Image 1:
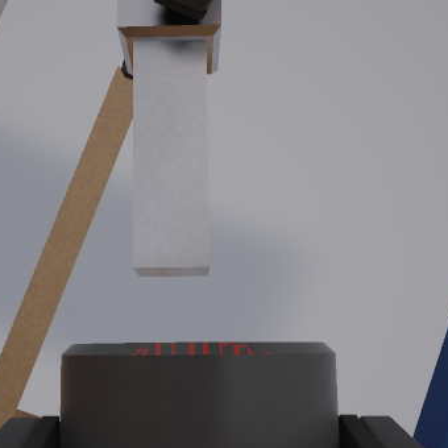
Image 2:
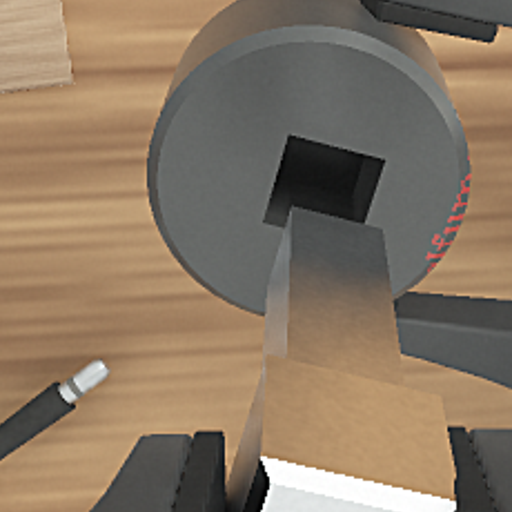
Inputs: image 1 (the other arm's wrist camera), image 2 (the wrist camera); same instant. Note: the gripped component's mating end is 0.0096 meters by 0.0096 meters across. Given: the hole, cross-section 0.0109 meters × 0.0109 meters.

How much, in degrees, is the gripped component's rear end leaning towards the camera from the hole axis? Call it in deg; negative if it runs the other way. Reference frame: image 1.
0

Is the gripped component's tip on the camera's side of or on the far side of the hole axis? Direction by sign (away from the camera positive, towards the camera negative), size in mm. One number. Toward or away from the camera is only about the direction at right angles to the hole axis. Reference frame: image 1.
-0.8

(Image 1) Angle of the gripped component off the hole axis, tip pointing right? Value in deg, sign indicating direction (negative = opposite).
0

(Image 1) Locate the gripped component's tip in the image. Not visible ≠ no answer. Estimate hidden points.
(172, 272)

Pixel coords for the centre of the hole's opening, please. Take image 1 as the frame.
(197, 343)

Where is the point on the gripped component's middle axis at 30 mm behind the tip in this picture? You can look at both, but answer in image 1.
(170, 57)

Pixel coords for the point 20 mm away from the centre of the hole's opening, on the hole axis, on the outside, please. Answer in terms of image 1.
(195, 194)

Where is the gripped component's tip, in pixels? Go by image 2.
(324, 257)

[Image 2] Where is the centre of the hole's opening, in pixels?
(323, 191)

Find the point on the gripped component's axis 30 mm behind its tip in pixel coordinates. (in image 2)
(329, 438)

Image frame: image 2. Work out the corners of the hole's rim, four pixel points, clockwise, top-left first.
(288, 134), (385, 159), (356, 246), (262, 222)

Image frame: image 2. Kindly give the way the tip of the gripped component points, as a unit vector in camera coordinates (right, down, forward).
[0.02, -0.42, 0.91]

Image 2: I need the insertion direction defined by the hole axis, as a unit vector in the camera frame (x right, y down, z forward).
[0.02, -0.42, 0.91]

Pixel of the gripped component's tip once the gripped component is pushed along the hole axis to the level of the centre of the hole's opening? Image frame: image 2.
(323, 218)

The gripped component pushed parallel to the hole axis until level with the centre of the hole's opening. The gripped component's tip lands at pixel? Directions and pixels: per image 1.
(173, 343)
